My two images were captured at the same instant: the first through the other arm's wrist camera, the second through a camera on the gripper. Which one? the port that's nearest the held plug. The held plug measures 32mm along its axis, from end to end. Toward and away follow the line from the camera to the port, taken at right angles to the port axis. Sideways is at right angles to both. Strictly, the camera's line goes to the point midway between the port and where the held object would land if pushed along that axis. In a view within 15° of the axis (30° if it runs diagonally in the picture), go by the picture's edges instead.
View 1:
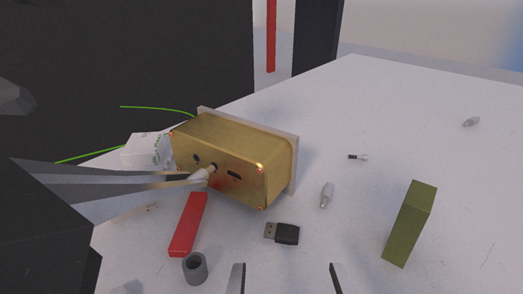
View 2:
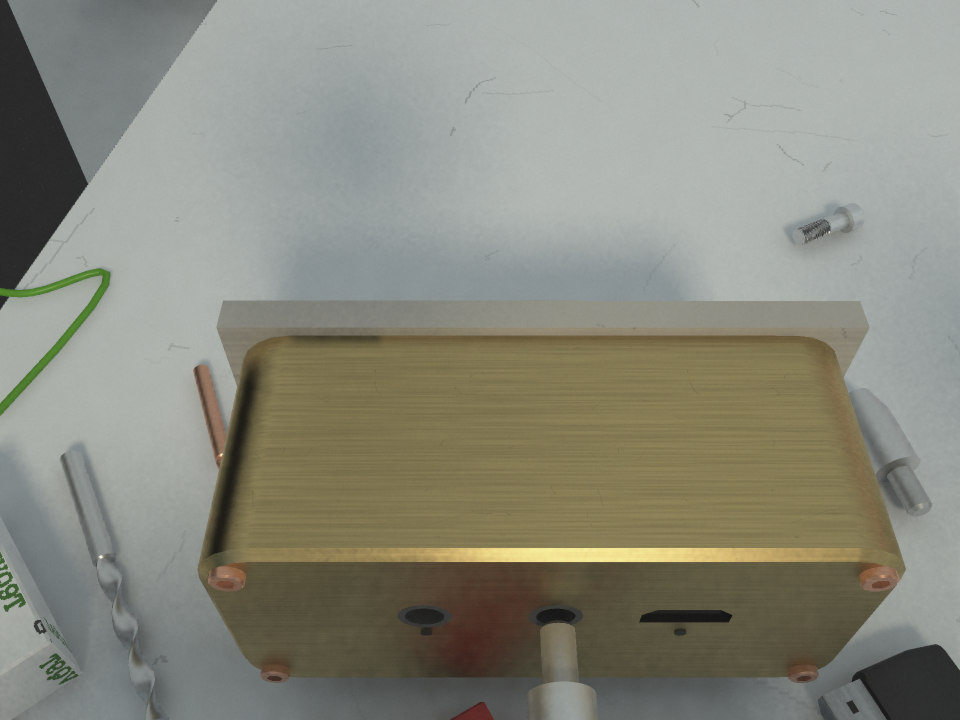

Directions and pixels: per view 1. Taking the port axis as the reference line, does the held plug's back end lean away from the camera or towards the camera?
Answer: towards

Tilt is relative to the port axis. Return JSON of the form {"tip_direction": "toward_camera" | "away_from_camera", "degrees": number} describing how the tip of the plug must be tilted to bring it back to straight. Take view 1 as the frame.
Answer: {"tip_direction": "toward_camera", "degrees": 2}

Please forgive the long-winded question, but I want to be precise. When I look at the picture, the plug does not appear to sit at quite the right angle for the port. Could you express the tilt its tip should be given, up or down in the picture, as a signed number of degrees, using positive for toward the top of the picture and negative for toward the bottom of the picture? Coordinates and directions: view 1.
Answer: +2°

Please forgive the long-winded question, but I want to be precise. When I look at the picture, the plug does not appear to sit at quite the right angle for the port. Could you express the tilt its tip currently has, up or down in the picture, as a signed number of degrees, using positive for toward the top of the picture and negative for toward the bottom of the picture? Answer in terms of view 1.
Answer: -2°

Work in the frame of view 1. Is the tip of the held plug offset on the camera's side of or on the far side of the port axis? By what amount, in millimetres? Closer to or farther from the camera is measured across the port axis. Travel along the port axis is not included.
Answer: 0 mm
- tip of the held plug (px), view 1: (213, 167)
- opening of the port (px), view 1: (214, 166)
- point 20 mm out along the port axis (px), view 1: (197, 179)
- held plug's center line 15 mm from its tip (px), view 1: (200, 176)
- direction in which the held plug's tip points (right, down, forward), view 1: [0.55, -0.43, 0.72]
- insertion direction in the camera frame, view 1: [0.55, -0.47, 0.69]
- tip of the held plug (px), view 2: (557, 625)
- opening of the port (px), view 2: (555, 616)
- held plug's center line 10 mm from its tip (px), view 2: (561, 688)
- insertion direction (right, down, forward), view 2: [0.00, -0.78, 0.63]
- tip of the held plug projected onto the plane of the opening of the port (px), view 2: (556, 616)
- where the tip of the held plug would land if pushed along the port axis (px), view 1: (214, 166)
